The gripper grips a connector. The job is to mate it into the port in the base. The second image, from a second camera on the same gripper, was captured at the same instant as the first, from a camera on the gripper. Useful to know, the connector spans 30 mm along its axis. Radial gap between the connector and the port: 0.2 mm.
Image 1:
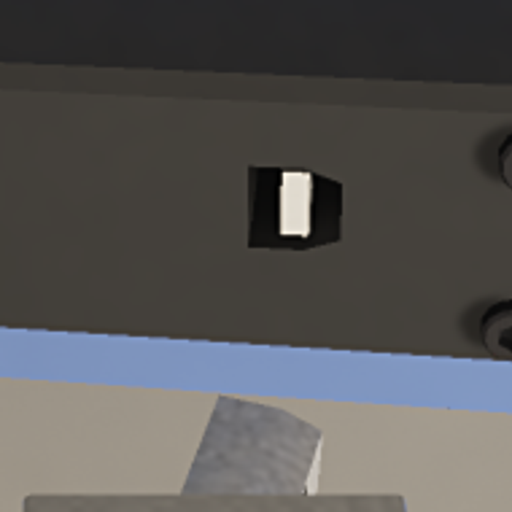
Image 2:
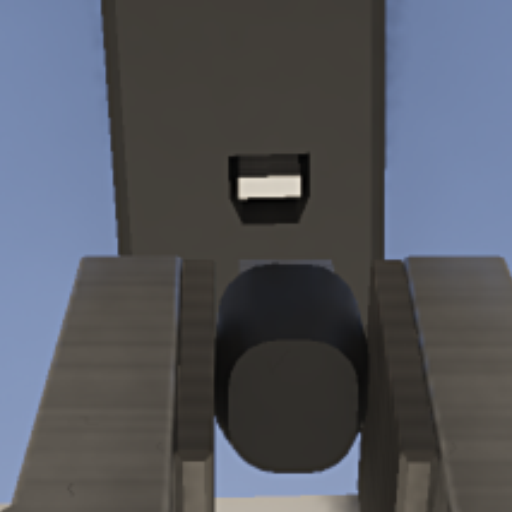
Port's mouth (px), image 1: (294,209)
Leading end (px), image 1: (269,445)
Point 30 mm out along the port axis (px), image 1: (267,472)
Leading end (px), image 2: (284,299)
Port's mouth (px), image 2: (269,189)
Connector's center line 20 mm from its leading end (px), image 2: (289,364)
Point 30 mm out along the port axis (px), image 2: (275,307)
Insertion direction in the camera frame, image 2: [0.02, -0.42, 0.91]
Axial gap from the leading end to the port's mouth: 28.3 mm
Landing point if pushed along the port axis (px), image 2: (277,189)
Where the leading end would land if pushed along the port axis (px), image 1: (294,201)
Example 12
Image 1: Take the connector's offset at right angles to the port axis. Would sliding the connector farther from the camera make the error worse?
No
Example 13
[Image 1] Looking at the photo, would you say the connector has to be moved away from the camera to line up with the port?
Yes
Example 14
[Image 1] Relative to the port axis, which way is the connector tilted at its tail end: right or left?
Left
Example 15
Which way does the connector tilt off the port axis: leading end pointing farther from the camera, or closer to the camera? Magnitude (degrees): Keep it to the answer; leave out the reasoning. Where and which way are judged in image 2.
10° farther
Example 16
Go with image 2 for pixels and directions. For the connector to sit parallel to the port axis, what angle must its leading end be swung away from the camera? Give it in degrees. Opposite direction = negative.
-10
